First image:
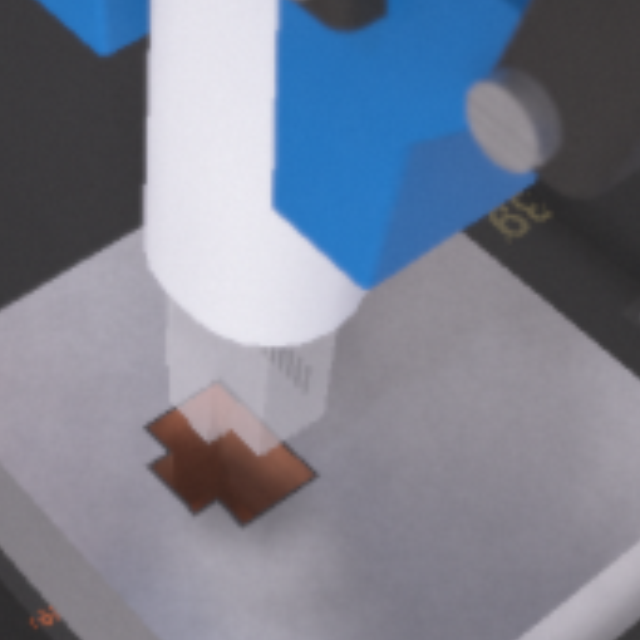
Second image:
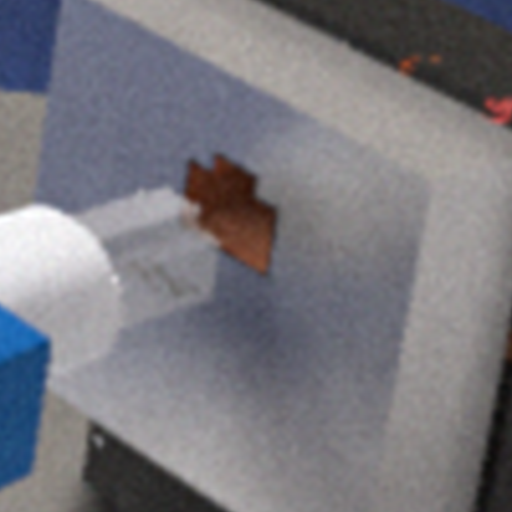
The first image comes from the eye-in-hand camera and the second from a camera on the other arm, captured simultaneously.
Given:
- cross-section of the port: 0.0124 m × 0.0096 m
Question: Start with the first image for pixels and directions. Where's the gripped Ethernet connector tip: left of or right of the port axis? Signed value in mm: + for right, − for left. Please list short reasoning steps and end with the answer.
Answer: Tip at (243, 390), port at (230, 451)
Gap along the axis ≈ 6.9 mm
Pushed straight in, it lands at (244, 442)
Its miss has a component of 14.1 px right
Scale that way ≈ 12.27 px/mm
Offset = 14.1 / 12.27 = 1.1 mm
=> +1.1
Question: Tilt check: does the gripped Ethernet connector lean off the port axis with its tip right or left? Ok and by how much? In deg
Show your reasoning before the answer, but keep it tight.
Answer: Tip at (243, 390)
30 mm back along its center line: (269, 112)
If it were straight, that would be at (239, 112)
The difference has a component of 29.8 px right
At about 15.11 px/mm, that's 29.8 / 15.11 = 2.0 mm
Its rear end leans asin(2.0 / 30) = 4° that way, so its tip points left
=> 4 degrees left
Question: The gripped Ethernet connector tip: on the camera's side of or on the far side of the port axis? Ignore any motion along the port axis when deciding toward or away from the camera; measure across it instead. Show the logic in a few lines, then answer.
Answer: The first image: tip at (243, 390), port at (230, 451)
The second image: tip at (179, 244), port at (228, 217)
Let g be the gap along the axis, d the offset away from the first image's camera, and s the offset to the right in the first image
s ≈ 1.1 mm
In the first image it looks 4.8 mm out along the axis: 0.58 g + 0.81 d - 0.01 s = 4.8
In the second image it looks 5.6 mm out along the axis: 0.72 g - 0.18 d + 0.67 s = 5.6
Solving: g = 7.0 mm, d = 0.9 mm
=> Far side
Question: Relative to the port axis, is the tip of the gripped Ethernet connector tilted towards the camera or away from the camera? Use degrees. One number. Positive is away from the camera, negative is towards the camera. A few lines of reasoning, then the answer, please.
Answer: Tip at (243, 390)
30 mm back along its center line: (269, 112)
If it were straight, that would be at (239, 112)
The difference has a component of 0.5 px away from the camera
At about 10.38 px/mm, that's 0.5 / 10.38 = 0.0 mm
Its rear end leans asin(0.0 / 30) = 0° that way
=> 0
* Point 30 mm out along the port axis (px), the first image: (224, 195)
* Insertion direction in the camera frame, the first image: [0.00, 0.65, 0.76]
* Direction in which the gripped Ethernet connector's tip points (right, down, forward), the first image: [-0.07, 0.65, 0.76]
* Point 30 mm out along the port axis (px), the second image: (15, 282)
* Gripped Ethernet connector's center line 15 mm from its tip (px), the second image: (68, 281)
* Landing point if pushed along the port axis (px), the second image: (225, 229)
